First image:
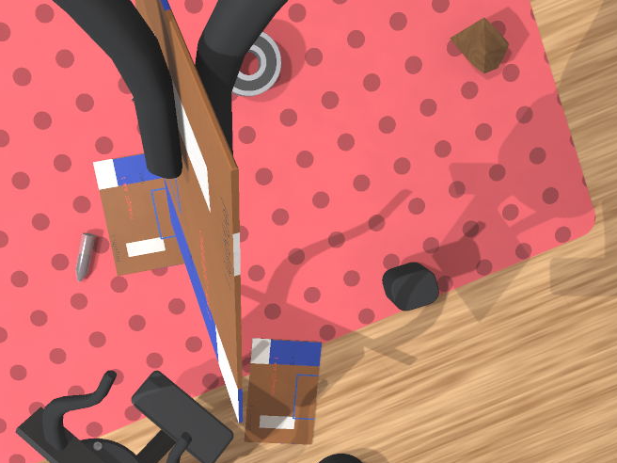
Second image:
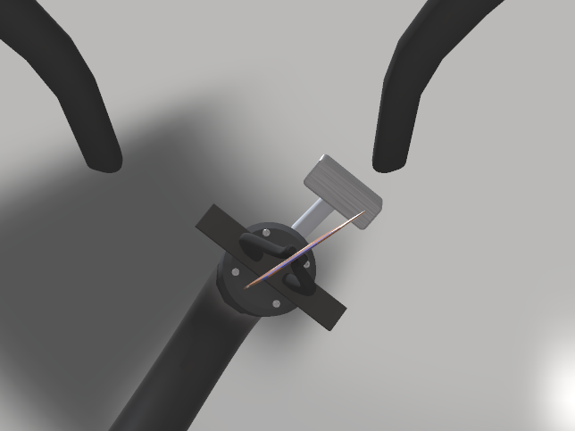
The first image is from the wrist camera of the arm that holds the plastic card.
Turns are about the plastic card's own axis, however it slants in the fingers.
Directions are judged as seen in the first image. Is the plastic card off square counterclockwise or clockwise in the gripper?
Counterclockwise
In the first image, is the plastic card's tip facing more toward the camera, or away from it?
Away
